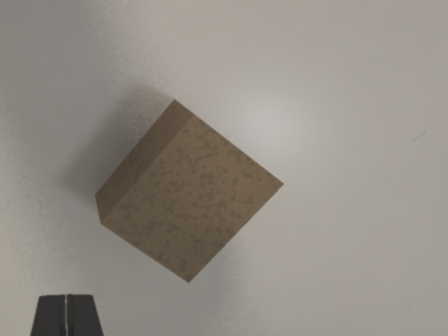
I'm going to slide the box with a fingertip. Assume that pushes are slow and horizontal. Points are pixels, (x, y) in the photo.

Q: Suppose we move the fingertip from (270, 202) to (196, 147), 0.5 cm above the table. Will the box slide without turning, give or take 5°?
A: No.

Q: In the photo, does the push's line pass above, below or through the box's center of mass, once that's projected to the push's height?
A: Above it

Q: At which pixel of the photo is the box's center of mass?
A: (181, 189)

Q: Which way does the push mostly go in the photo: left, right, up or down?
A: left
